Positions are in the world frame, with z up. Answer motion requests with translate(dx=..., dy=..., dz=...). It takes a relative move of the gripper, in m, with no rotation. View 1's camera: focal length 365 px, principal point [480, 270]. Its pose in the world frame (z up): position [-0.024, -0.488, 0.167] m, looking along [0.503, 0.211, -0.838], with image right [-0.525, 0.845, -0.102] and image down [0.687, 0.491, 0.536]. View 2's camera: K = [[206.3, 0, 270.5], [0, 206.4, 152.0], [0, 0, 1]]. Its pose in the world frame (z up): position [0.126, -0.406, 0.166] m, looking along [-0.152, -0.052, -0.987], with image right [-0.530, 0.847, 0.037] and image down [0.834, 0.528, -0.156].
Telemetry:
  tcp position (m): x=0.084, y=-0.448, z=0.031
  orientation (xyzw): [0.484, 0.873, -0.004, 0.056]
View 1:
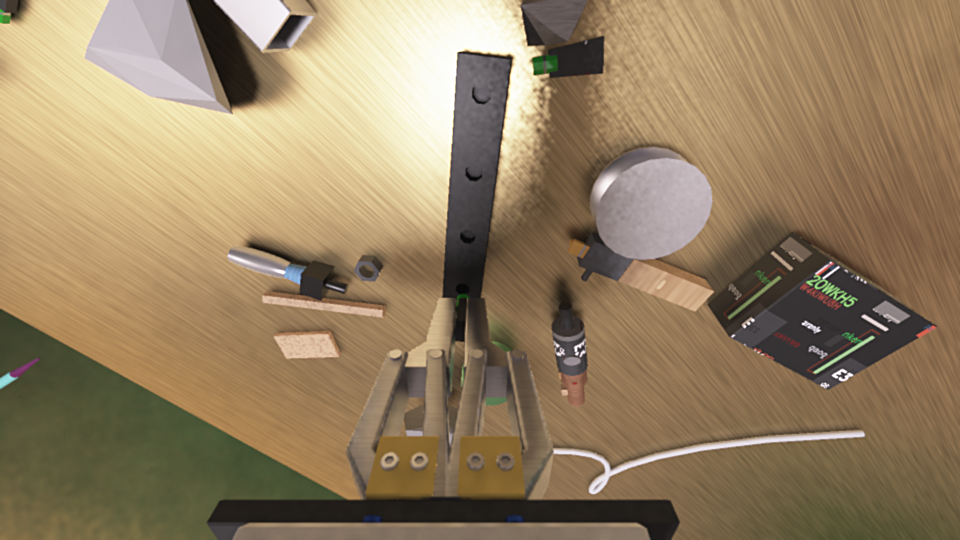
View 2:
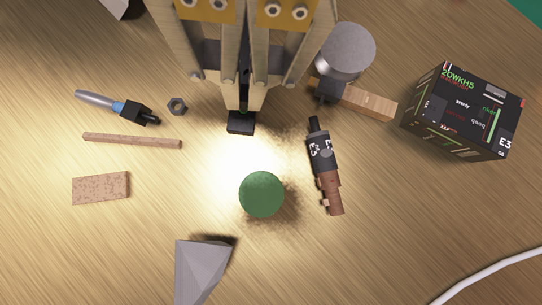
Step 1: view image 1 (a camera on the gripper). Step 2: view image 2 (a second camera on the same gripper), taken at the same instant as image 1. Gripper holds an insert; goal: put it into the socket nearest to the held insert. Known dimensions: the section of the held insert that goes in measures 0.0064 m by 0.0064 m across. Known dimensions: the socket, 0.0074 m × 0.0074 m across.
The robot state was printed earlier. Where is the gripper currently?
x=0.084, y=-0.448, z=0.031
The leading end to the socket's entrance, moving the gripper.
translate(dx=-0.001, dy=-0.002, dz=-0.006)
